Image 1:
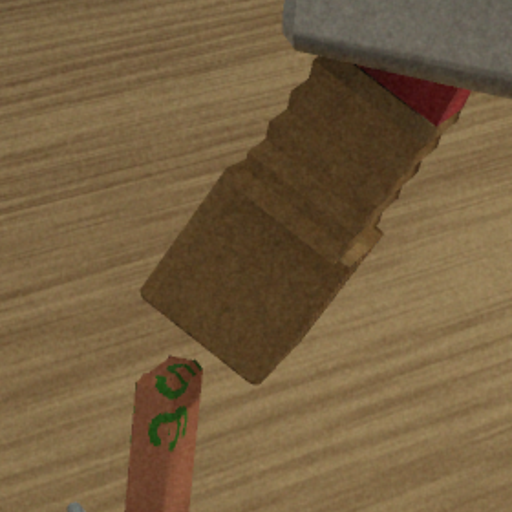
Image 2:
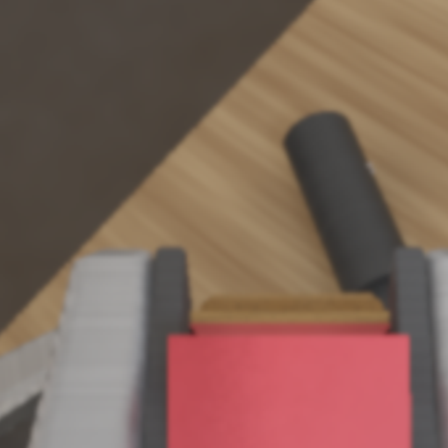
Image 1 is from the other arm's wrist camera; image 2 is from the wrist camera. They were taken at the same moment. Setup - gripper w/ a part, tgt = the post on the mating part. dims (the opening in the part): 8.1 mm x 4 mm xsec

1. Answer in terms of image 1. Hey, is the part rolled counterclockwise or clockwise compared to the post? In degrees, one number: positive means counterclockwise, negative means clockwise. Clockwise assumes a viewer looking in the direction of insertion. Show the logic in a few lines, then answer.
Across its leading end, its midline runs from (166, 274) to (279, 364)
Matched to the post, that would run from (166, 273) to (279, 364)
So it's rolled about 1° counterclockwise
Answer: 1
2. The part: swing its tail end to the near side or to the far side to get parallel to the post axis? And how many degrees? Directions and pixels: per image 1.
9° to the far side
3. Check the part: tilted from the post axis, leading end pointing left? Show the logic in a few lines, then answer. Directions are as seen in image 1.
Leading end at (223, 319)
20 mm back along its center line: (361, 133)
If it were straight, that would be at (246, 83)
The difference has a component of 117.4 px right
At about 12.25 px/mm, that's 117.4 / 12.25 = 9.6 mm
Its tail end leans asin(9.6 / 20) = 29° that way, so its leading end points left
Answer: yes
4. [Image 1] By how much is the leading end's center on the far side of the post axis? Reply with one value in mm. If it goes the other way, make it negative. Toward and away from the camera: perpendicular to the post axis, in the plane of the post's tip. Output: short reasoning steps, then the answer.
Image 1: leading end at (223, 319), post at (171, 366)
Image 2: leading end at (292, 357), post at (255, 345)
Let g be the gap along the axis, d the offset away from image 1's camera, and s the offset to the right in image 1
s ≈ 4.0 mm
In image 1 it looks 4.5 mm out along the axis: 0.96 g + 0.28 d = 4.5
In image 2 it looks 3.7 mm across the axis (right is positive): 0.98 d + 0.21 s = 3.7
Solving: g = 3.8 mm, d = 2.9 mm
Answer: 2.9
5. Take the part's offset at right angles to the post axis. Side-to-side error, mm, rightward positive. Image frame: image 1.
4.0 mm
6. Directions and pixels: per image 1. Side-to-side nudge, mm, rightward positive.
-4.0 mm
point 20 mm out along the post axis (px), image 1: (192, 129)
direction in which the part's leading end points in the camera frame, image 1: [-0.57, 0.74, 0.35]
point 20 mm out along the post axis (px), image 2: (250, 248)
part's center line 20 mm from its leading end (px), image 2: (291, 378)
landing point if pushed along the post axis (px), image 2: (292, 374)
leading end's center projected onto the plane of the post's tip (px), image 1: (218, 361)
